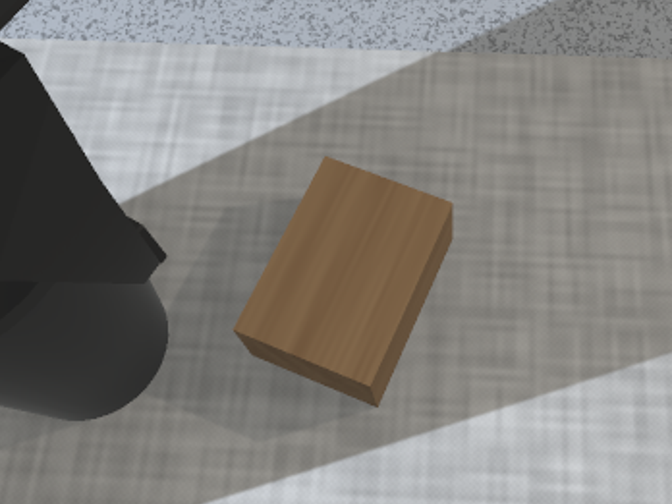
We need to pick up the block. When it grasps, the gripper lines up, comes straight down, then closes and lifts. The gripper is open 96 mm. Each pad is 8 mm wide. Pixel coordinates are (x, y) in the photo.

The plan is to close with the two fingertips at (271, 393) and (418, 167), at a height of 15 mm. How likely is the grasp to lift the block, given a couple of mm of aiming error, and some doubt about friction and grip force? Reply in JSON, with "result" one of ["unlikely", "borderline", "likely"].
{"result": "likely"}
